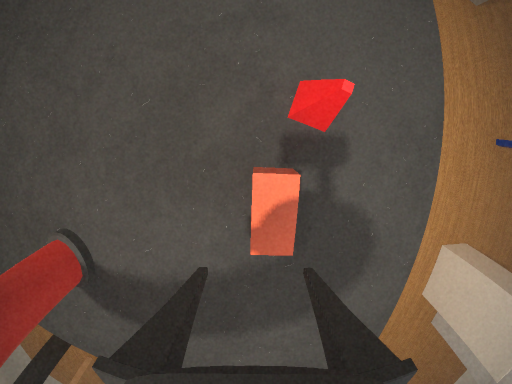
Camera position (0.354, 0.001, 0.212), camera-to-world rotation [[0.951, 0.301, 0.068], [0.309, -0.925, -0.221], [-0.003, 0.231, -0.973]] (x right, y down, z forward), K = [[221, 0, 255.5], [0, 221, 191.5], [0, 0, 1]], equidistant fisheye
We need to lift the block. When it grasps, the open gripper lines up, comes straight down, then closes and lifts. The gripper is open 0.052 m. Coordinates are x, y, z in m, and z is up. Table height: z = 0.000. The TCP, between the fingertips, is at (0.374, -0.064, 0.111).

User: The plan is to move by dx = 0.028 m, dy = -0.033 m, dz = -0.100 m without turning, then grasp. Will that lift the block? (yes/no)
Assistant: no

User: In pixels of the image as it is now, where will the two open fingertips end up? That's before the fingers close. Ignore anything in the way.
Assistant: (247, 249) and (297, 249)
